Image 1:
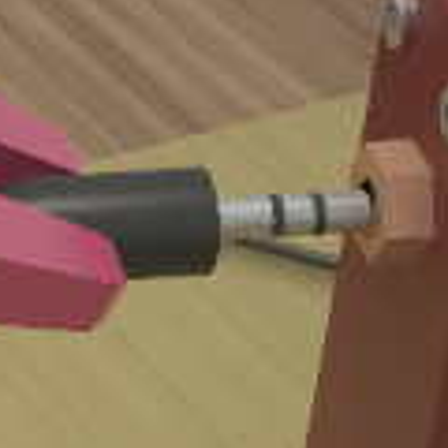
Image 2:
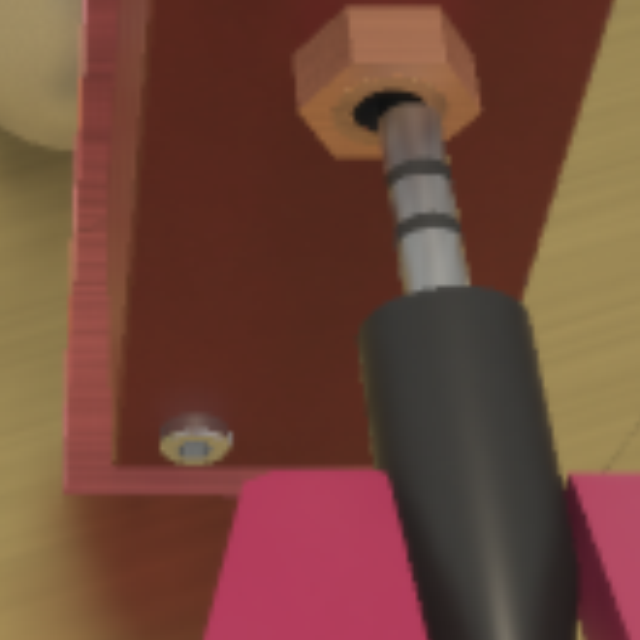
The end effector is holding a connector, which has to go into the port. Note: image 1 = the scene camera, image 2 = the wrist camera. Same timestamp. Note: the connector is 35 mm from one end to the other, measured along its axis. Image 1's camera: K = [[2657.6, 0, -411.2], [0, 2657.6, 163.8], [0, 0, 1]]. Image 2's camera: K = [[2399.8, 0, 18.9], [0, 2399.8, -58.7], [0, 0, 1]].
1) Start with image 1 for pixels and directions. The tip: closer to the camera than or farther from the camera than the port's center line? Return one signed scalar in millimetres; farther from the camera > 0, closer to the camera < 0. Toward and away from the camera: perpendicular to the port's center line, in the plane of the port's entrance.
-0.8
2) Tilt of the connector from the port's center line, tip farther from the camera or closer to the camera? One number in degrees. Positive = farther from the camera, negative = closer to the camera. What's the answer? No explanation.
1
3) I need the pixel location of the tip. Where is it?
[369, 210]
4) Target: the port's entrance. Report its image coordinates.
[367, 203]
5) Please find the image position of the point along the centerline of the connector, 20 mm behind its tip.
[131, 225]
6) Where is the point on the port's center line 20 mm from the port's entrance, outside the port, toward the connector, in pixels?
[129, 213]
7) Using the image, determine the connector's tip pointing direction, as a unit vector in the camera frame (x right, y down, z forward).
[1.00, -0.06, 0.07]
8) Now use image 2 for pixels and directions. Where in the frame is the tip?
[408, 114]
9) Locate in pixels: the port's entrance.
[389, 111]
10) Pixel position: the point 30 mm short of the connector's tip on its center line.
[492, 624]
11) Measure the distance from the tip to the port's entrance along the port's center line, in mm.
0.2 mm
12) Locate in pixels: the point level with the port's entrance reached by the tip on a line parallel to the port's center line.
[407, 111]
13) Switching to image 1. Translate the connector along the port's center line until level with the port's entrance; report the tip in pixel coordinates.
[371, 210]
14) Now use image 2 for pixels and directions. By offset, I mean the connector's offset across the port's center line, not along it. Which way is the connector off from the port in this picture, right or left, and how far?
Right, 1.0 mm
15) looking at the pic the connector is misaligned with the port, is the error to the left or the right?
to the right
